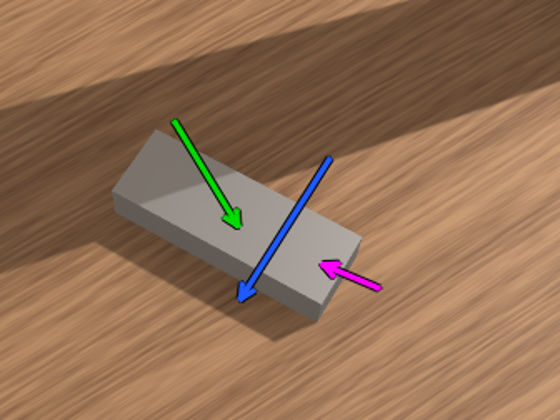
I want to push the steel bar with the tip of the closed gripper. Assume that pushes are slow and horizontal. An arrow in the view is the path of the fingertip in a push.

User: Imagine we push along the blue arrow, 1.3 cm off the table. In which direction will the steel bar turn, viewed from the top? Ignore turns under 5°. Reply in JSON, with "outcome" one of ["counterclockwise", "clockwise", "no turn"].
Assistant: {"outcome": "clockwise"}
